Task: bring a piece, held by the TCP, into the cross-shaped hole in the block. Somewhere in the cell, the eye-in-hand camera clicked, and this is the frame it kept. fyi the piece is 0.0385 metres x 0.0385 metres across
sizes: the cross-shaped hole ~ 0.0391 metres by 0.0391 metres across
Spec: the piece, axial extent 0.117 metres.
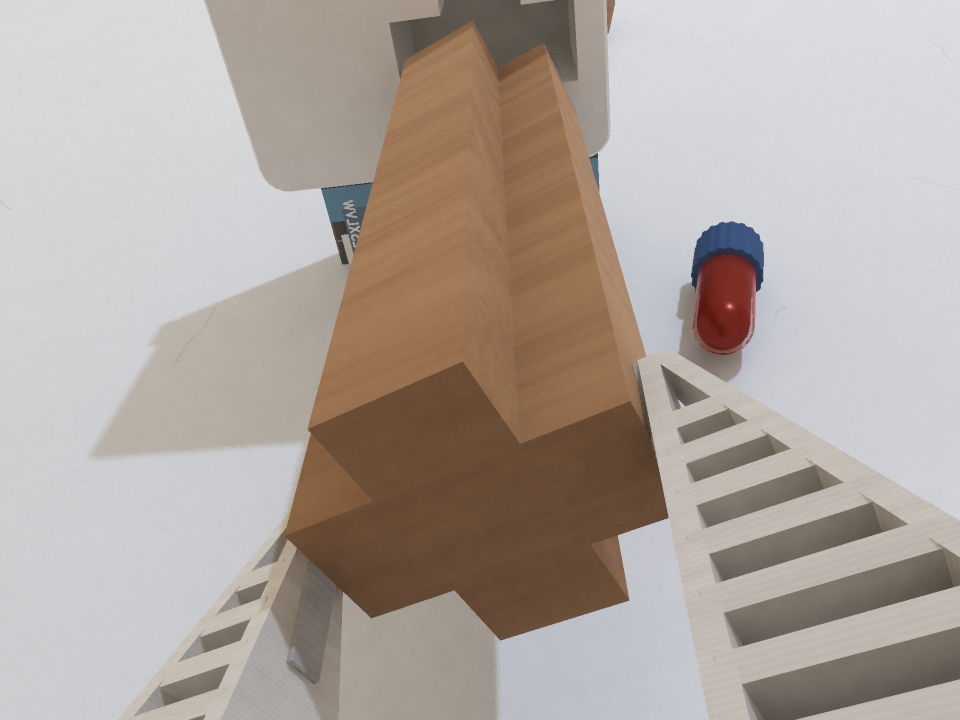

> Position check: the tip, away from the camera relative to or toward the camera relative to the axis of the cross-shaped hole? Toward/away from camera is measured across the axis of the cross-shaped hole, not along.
Away
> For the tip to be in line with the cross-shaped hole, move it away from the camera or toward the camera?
Toward
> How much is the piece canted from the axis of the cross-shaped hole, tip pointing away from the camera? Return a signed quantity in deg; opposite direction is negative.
1
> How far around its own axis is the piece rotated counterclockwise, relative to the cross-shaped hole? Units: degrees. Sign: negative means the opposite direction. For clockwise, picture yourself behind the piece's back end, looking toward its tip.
21
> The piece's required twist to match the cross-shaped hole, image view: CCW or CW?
CW
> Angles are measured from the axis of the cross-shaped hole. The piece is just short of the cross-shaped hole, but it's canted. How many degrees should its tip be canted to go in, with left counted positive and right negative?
-2°
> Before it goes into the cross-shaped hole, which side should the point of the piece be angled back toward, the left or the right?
It should be angled back toward the right.
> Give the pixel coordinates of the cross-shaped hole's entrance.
(485, 52)
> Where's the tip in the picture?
(482, 119)
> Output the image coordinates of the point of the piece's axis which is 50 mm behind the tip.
(482, 221)
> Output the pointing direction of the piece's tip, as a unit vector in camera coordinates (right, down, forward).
[0.00, -0.60, 0.80]
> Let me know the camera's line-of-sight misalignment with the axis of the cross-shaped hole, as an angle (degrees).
16 deg
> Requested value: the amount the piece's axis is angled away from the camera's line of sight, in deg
20 deg
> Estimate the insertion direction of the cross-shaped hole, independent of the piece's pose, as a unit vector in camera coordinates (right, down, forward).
[0.03, -0.61, 0.79]
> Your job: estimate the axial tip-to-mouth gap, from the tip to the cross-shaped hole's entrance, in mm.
2.7 mm
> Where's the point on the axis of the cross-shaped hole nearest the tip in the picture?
(485, 55)
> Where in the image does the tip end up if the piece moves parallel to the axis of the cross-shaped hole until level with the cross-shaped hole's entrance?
(482, 115)
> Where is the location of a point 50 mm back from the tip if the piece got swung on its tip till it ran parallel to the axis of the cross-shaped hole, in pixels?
(473, 223)
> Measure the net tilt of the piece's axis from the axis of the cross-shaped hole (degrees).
2 deg
